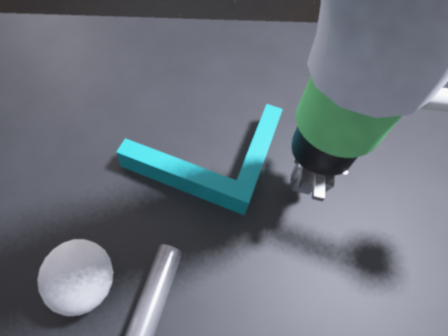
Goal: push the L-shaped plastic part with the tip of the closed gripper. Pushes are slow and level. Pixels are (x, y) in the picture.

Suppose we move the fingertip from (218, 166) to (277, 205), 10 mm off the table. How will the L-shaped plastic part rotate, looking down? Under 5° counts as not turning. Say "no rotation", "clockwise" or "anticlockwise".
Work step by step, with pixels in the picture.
In the picture, it goes mostly right.
The center of mass is at (216, 164).
The push's line passes through the center of mass.
Pushing right, through the center of mass, slides it with almost no turn.
Answer: no rotation
